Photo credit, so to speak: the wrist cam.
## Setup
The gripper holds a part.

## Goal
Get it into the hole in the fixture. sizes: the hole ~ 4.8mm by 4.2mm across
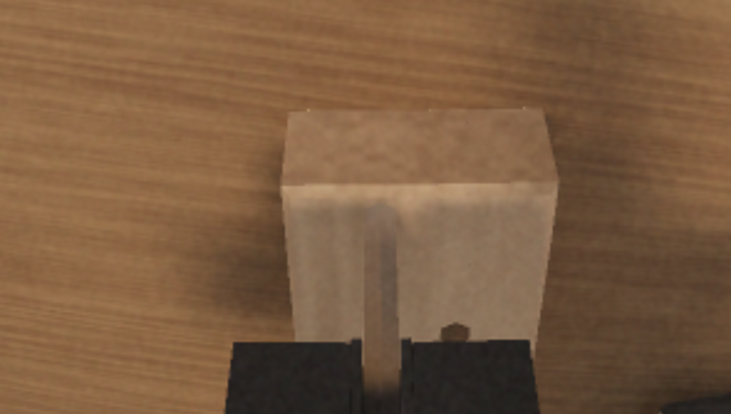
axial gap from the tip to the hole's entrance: 0.1 mm
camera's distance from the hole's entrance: 14.6 cm
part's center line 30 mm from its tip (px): [381, 403]
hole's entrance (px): [455, 333]
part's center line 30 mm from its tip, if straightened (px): [381, 403]

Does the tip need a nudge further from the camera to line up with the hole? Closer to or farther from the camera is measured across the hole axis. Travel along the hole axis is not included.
yes

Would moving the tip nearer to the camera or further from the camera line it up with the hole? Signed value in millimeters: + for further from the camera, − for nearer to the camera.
+24.1
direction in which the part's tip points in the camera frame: [0.01, -0.56, 0.83]

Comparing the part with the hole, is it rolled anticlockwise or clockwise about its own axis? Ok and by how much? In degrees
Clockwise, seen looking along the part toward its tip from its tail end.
Unclear from this view: somewhere between 4° clockwise and 25° anticlockwise. A closer look or another angle would help.
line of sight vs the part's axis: 42°

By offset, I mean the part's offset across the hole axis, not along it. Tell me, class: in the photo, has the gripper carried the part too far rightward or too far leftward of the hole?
It has carried it too far leftward.

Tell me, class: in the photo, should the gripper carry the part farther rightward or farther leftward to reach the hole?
It should carry it farther rightward.
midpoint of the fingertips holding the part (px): [381, 394]
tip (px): [380, 214]
